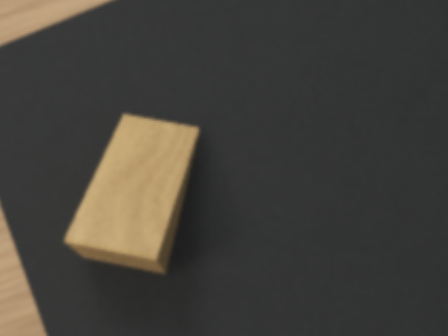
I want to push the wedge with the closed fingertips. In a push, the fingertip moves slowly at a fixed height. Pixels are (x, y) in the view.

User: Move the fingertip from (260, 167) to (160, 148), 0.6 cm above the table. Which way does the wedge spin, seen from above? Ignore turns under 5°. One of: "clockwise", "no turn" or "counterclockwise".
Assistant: counterclockwise
